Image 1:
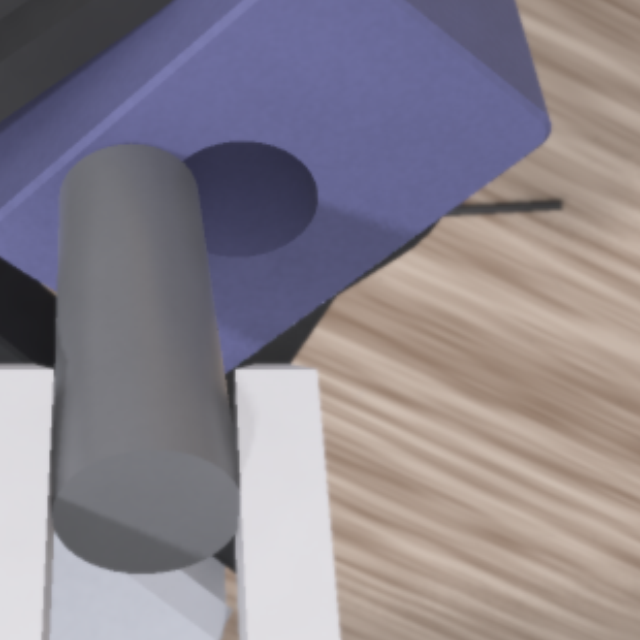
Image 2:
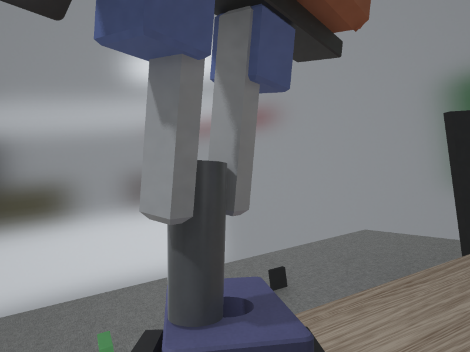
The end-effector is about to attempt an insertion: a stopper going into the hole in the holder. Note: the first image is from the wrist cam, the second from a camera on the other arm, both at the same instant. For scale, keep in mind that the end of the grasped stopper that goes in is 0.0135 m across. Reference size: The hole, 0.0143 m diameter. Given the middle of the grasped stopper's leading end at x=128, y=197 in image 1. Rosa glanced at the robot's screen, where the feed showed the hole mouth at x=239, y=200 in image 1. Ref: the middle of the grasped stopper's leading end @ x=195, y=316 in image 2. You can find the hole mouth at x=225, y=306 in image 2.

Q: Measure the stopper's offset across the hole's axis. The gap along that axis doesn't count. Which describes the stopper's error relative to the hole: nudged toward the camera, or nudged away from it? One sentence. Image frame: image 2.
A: It's nudged toward the camera.
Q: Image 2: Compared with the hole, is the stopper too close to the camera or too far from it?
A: Too close
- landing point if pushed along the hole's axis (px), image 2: x=195, y=318
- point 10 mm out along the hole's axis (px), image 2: x=225, y=266
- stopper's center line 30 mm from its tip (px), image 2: x=197, y=187
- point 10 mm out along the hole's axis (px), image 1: x=244, y=278
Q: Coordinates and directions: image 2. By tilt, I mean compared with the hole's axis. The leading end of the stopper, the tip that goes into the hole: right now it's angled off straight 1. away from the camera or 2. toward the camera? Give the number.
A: 2
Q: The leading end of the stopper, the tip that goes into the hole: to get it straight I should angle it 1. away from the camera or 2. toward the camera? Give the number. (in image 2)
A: 1
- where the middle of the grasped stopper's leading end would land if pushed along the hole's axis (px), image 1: x=128, y=194
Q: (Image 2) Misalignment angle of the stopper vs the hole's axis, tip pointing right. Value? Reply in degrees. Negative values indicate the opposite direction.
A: -1.0
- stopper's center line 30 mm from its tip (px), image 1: x=144, y=453
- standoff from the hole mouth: 0.5 mm
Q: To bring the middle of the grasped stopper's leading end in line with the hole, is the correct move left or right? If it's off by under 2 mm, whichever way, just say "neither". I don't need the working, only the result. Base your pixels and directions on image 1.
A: right
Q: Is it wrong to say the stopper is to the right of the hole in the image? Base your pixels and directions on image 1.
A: Yes
